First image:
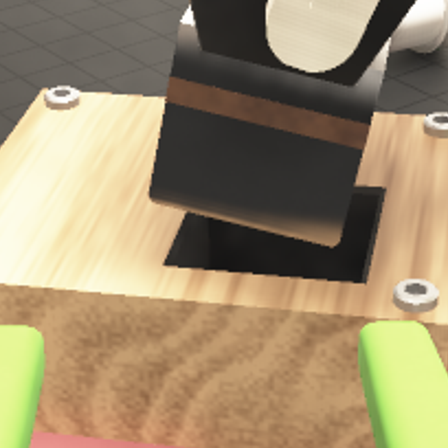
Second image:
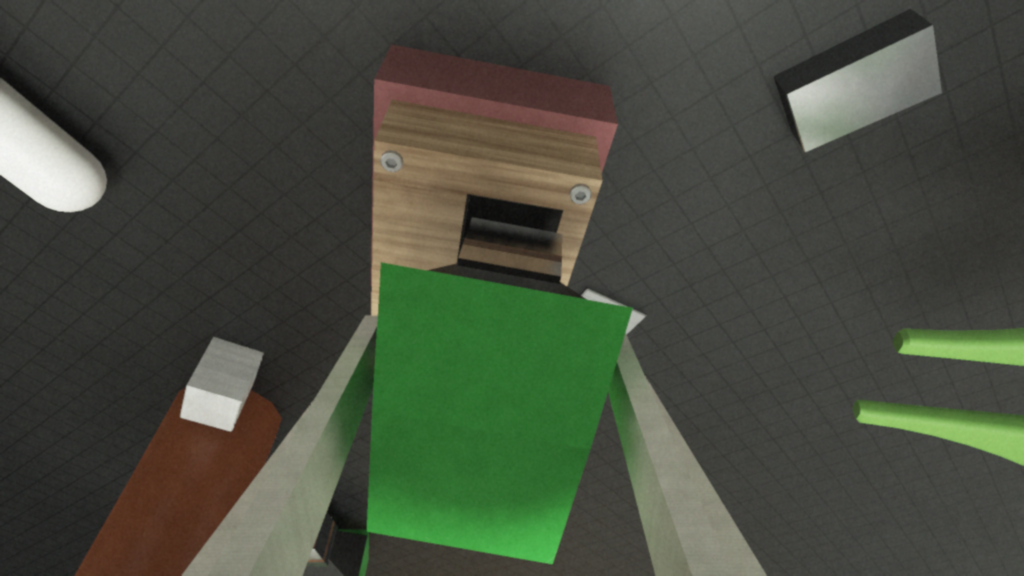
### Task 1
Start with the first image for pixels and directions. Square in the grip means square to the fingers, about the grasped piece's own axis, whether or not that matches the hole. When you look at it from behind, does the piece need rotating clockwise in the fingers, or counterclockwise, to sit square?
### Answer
counterclockwise
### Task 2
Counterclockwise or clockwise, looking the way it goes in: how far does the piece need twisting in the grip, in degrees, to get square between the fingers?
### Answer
counterclockwise, 9 degrees
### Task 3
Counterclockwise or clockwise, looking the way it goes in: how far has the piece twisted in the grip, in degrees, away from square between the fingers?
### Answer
clockwise, 9 degrees
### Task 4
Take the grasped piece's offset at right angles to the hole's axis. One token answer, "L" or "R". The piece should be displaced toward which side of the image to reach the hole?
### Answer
R
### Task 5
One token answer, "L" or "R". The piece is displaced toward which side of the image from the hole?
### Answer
L
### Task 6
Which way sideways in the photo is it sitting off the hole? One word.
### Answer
left
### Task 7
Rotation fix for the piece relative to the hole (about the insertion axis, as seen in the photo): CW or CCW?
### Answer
CW
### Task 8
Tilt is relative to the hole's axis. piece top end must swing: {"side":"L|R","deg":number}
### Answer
{"side":"L","deg":12}
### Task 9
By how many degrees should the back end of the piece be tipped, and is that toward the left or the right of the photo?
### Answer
12°, toward the left.
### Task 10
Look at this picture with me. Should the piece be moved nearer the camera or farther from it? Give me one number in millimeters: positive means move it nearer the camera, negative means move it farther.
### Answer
-1.4 mm
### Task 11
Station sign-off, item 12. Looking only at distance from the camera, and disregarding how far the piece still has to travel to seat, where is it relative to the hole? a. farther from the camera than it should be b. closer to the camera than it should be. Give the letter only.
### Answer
b
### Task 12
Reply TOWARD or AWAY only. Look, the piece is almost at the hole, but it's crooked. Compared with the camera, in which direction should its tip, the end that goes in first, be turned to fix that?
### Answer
AWAY
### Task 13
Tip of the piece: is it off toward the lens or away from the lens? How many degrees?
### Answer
Toward the lens, 3°
